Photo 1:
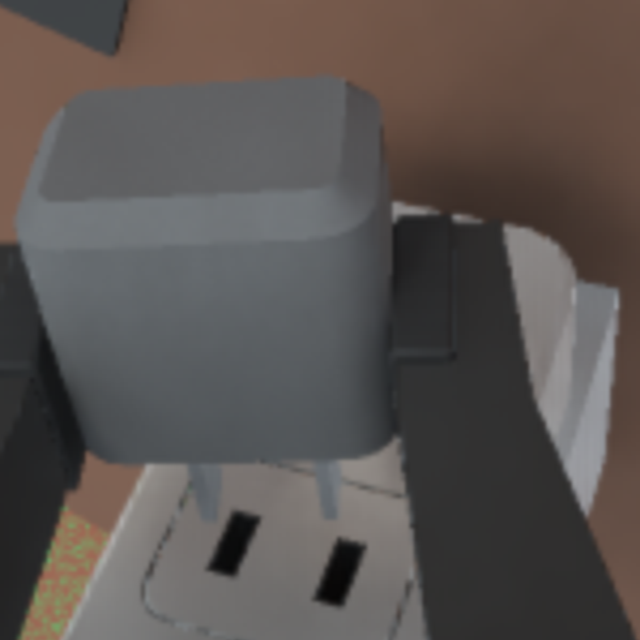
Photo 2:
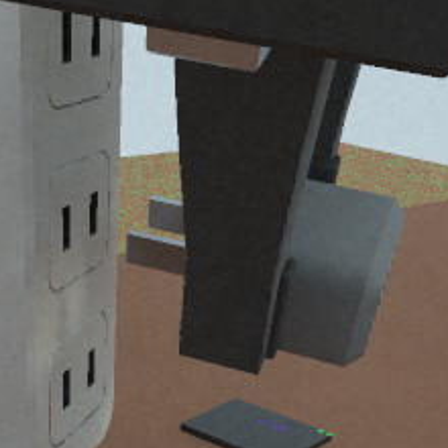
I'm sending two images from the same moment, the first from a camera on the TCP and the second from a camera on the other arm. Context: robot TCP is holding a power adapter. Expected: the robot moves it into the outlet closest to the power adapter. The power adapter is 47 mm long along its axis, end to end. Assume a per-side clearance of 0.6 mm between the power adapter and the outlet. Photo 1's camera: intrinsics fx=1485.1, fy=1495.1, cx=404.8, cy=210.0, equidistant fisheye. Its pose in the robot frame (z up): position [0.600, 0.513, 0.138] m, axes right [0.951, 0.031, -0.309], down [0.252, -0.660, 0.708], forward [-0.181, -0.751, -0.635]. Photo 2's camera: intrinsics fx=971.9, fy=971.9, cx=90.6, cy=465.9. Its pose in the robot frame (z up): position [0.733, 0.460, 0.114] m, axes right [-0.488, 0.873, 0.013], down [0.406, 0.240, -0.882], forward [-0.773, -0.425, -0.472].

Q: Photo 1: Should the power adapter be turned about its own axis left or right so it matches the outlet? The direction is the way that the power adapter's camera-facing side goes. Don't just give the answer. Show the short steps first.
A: Across its tip, its midline runs from (206, 501) to (340, 498)
Matched to the outlet, that would run from (211, 486) to (336, 514)
So it's rolled about 17° right
Answer: left
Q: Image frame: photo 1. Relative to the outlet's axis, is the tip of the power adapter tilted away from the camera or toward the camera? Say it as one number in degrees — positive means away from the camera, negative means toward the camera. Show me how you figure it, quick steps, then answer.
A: If it were straight, the power adapter would be seen about 33° from end-on
It's seen about 40° from end-on
Its back end leans 40 - 33 = 7° away from the camera, so its tip points toward the camera
Answer: -7
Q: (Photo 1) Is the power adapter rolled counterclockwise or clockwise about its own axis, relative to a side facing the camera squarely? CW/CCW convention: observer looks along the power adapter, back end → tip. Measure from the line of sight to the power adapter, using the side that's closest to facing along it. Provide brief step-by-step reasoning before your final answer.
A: Across its tip, its midline runs from (206, 501) to (340, 498)
Square to the camera, that would run from (206, 514) to (338, 485)
So it's rolled about 14° clockwise
Answer: clockwise
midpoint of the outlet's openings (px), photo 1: (286, 557)
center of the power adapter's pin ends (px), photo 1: (272, 500)
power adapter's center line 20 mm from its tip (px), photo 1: (243, 366)
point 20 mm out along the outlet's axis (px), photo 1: (262, 458)
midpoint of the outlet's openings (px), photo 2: (80, 220)
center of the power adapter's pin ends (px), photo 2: (138, 227)
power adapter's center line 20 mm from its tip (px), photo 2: (239, 251)
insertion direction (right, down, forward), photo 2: [-0.91, -0.20, 0.35]
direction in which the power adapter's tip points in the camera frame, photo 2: [-0.93, -0.28, 0.24]
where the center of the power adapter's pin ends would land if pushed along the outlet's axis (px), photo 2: (80, 220)
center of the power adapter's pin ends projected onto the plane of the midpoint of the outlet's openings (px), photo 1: (286, 557)
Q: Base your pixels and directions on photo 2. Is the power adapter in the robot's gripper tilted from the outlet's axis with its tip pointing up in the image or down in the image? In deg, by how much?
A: 6 degrees up
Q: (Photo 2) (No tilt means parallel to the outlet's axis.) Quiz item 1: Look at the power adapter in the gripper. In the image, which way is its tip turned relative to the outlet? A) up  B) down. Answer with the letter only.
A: A
